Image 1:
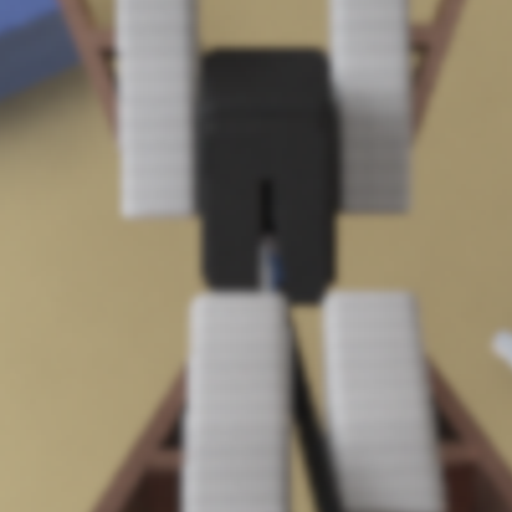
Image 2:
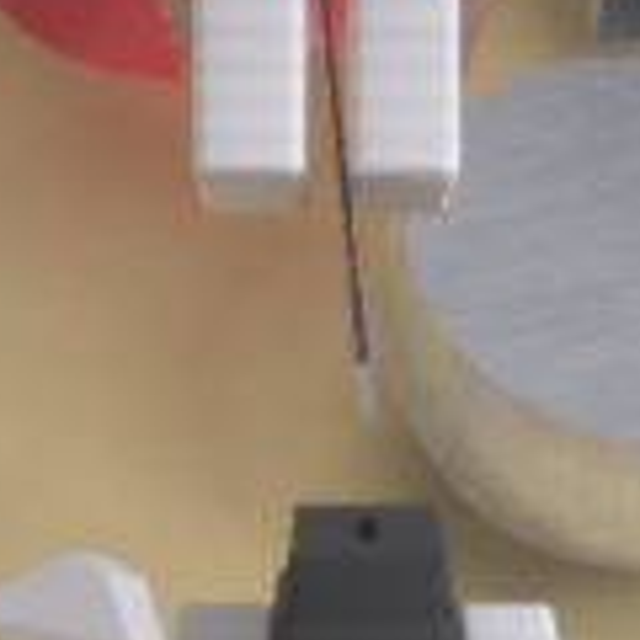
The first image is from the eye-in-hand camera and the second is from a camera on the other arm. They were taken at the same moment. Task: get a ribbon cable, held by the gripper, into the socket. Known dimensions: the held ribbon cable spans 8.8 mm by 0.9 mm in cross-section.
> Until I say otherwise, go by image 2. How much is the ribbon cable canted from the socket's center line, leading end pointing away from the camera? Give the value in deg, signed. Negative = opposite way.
-1
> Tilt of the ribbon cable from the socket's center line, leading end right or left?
right
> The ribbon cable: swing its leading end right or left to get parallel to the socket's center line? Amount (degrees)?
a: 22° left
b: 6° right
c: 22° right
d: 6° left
d
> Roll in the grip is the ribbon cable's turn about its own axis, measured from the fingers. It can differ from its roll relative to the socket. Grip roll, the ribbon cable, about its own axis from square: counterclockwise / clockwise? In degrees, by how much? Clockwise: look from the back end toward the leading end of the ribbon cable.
0°
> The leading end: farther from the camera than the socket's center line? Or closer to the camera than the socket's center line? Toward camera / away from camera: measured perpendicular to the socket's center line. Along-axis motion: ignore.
farther
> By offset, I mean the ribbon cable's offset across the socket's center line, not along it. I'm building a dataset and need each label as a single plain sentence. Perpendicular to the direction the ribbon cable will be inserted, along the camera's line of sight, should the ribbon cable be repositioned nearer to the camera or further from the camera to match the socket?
It should be repositioned nearer to the camera.
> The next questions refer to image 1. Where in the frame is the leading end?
(268, 275)
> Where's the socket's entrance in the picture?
(268, 222)
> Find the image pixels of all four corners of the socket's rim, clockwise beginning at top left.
(260, 180), (274, 180), (275, 262), (262, 262)
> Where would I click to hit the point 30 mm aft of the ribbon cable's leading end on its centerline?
(310, 439)
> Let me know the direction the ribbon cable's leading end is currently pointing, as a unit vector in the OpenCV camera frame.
[-0.15, -0.47, 0.87]
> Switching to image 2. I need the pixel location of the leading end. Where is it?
(367, 410)
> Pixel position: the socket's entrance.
(366, 528)
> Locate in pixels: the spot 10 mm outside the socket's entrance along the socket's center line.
(366, 403)
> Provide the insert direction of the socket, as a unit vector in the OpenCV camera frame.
[-0.01, 0.96, 0.28]
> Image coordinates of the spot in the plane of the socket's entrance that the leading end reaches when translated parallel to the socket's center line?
(366, 524)
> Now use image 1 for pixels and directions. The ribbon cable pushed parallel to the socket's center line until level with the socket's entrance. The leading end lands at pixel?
(267, 236)
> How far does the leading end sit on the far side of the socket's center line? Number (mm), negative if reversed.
2
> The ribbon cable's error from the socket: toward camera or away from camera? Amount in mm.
Away from camera, 2 mm.
